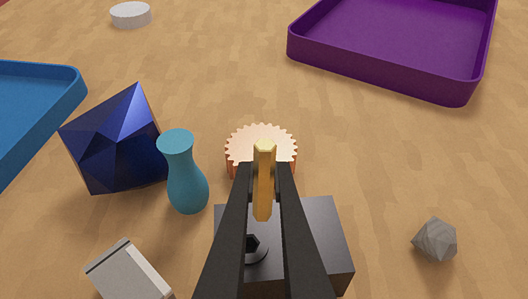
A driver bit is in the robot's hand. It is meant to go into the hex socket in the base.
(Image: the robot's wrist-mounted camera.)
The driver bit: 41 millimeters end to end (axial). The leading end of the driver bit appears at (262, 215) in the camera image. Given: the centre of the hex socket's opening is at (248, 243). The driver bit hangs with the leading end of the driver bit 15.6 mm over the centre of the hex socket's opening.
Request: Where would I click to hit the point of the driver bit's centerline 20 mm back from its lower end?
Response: (263, 184)
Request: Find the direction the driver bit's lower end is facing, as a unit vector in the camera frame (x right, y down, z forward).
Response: [-0.03, 0.76, 0.65]
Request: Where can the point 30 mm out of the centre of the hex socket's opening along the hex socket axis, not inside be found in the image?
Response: (246, 206)
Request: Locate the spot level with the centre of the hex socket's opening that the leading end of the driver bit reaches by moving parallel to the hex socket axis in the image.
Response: (261, 233)
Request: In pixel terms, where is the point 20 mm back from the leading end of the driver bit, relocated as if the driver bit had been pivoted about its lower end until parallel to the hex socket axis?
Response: (262, 187)
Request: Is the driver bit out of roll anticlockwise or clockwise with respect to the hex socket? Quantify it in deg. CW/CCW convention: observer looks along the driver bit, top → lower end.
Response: 6° clockwise
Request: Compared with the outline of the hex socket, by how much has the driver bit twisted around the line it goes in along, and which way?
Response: Clockwise, 6°.
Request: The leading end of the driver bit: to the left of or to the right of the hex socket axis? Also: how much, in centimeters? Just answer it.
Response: 0.64 cm right
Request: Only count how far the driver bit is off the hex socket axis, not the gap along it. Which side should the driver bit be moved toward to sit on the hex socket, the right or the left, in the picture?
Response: left
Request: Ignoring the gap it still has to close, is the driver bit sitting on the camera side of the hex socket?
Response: No
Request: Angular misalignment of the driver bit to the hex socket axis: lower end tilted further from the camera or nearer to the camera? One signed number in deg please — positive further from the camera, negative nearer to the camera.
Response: -5
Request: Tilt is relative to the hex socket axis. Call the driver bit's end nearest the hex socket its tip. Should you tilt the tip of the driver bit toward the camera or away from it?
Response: away
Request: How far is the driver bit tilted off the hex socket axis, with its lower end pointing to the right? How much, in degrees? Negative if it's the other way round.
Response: -1
